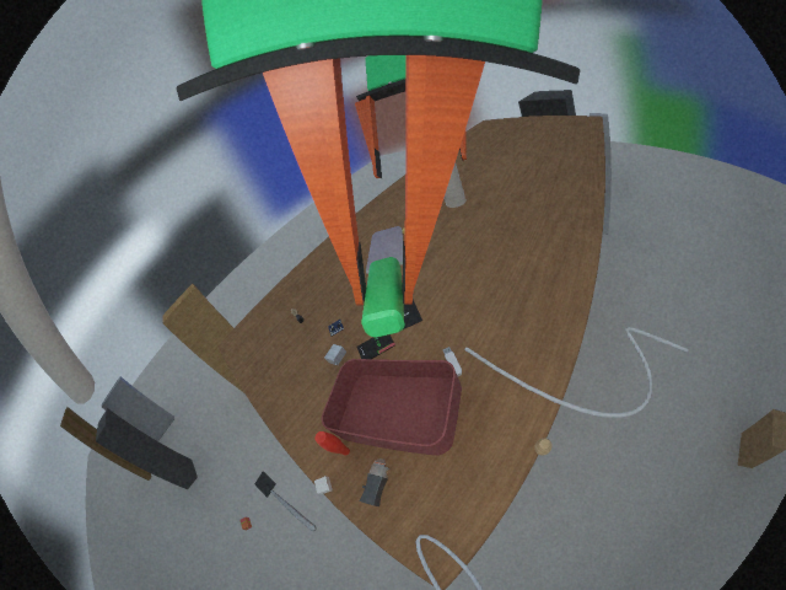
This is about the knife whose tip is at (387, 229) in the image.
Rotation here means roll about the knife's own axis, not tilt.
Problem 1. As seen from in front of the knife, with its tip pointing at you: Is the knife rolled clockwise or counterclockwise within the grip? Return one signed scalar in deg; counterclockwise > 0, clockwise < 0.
-15
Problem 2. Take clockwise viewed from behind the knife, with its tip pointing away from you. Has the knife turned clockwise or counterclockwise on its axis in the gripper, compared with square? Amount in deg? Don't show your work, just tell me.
15° counterclockwise
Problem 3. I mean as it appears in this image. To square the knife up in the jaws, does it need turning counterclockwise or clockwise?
Clockwise
